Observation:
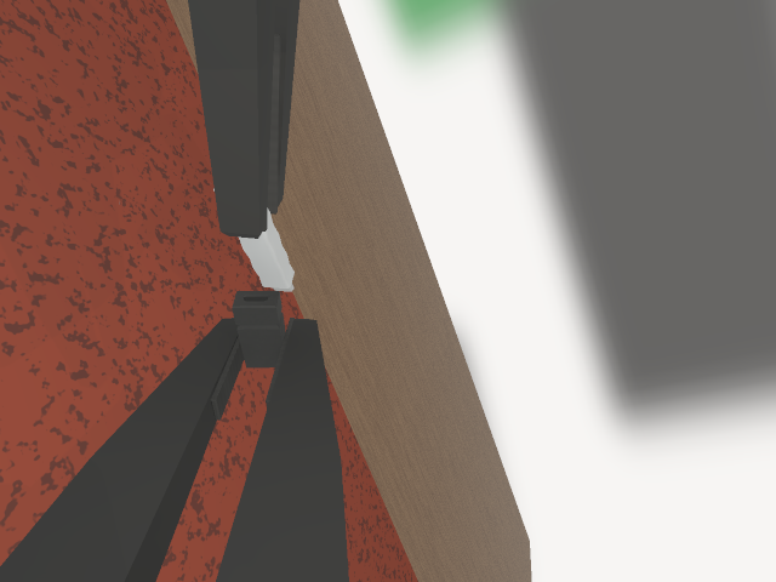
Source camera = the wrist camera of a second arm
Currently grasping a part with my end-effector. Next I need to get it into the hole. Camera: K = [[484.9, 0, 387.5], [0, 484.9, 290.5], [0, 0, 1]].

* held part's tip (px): [283, 289]
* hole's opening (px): [255, 298]
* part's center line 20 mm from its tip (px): [260, 239]
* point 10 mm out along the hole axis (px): [249, 266]
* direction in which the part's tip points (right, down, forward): [0.06, 0.52, 0.85]
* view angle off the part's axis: 35 degrees
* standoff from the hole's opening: 2 mm
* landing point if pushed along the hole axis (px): [284, 294]
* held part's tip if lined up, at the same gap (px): [255, 293]

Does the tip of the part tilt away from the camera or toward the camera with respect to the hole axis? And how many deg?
away, 16 degrees

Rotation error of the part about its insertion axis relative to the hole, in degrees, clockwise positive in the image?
+10

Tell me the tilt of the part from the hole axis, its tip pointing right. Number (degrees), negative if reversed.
10
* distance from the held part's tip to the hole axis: 7 mm
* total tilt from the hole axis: 18 degrees
